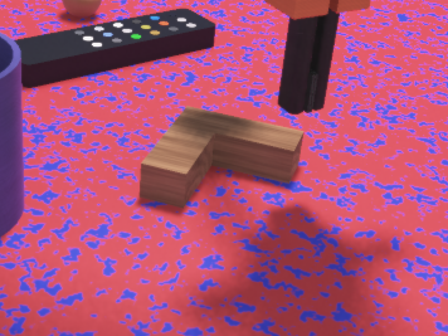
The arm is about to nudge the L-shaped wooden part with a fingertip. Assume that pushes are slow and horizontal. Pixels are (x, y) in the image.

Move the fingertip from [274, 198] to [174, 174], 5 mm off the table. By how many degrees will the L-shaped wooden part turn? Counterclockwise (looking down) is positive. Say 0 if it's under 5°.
-27

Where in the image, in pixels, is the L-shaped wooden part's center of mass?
[213, 151]

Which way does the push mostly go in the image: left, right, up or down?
left
